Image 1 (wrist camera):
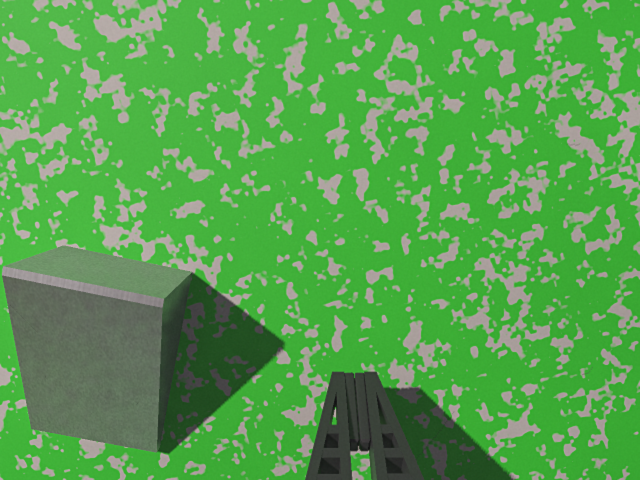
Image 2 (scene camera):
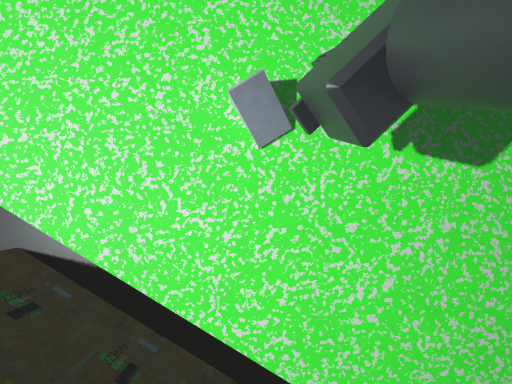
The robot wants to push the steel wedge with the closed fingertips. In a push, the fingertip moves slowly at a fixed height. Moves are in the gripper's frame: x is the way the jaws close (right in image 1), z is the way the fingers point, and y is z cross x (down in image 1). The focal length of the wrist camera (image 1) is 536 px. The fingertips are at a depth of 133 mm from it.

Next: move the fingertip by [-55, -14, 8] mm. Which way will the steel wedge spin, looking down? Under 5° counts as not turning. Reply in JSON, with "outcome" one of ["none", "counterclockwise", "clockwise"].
{"outcome": "counterclockwise"}
